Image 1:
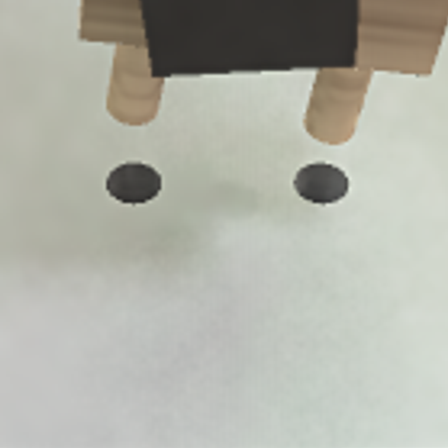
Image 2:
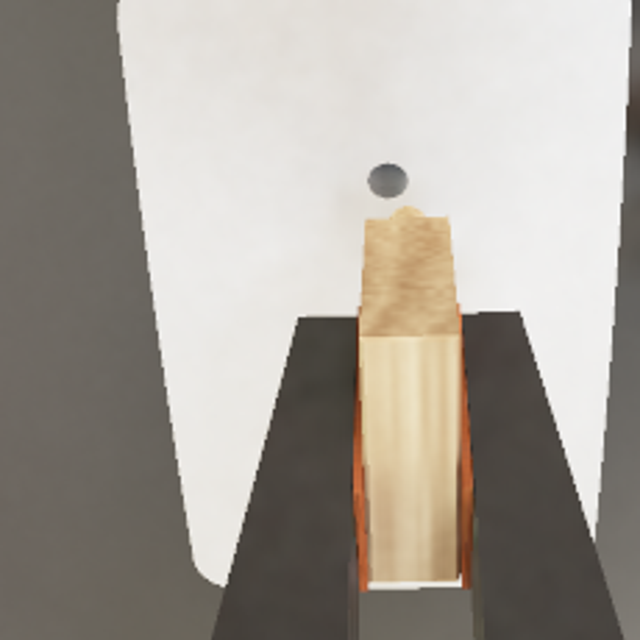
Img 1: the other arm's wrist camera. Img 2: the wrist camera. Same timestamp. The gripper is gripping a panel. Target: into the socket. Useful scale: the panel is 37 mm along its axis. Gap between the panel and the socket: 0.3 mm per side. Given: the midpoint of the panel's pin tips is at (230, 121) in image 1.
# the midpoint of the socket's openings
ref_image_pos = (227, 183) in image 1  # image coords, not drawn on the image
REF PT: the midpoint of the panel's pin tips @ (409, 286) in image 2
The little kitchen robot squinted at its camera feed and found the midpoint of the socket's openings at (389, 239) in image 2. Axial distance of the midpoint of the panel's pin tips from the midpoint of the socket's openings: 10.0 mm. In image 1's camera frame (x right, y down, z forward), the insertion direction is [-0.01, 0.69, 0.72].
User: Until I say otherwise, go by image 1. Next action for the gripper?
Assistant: Tilt the panel's tail end 8 deg left, pivoting on its tip. Shift the panel 2.2 mm to the far side. Then slide it straight in.
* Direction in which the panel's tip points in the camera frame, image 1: [-0.14, 0.69, 0.71]
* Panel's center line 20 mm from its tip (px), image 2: (410, 373)
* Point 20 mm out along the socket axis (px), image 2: (389, 336)
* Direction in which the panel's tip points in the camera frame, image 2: [0.03, -0.25, 0.97]
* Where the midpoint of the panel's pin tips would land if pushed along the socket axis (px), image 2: (408, 240)
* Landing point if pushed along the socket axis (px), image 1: (226, 202)

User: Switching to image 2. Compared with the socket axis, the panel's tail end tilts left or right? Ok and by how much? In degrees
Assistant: 0 deg

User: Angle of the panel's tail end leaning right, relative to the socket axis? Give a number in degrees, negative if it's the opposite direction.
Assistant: 0
